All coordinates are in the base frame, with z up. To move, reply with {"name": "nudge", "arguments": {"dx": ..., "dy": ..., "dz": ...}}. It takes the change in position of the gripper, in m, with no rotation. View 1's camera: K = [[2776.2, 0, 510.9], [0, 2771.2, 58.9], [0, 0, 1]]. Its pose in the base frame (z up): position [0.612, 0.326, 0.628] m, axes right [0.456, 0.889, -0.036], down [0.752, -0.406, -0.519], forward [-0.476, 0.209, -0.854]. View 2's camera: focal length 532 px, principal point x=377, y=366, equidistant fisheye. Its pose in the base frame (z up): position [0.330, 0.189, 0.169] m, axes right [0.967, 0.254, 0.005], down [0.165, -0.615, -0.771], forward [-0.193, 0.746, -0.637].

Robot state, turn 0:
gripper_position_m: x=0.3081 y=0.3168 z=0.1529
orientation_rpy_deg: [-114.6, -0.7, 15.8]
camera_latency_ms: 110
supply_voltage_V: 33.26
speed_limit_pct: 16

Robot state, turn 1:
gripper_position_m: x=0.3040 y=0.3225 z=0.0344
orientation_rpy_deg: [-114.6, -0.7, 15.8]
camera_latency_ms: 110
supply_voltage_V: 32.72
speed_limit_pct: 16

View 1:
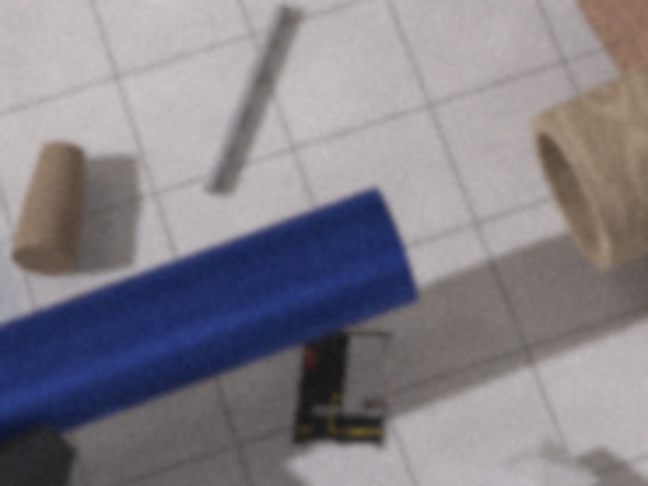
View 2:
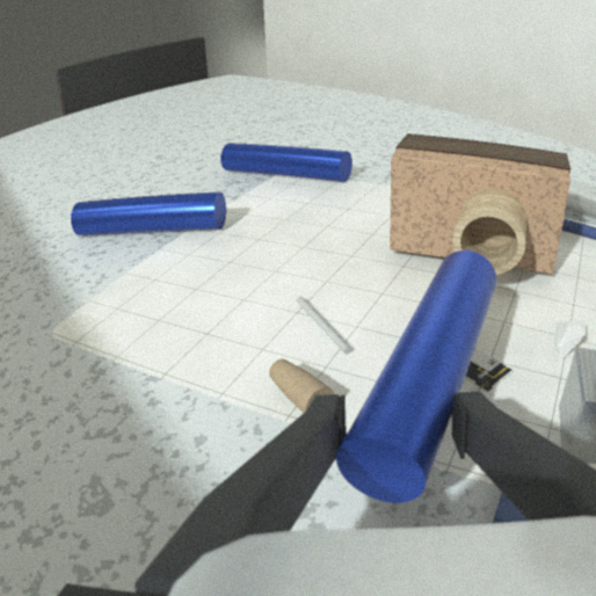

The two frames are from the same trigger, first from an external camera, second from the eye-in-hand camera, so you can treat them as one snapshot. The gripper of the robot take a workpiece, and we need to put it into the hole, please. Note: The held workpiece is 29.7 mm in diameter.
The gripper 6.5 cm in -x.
{"name": "nudge", "arguments": {"dx": -0.0650, "dy": 0.0000, "dz": 0.0000}}
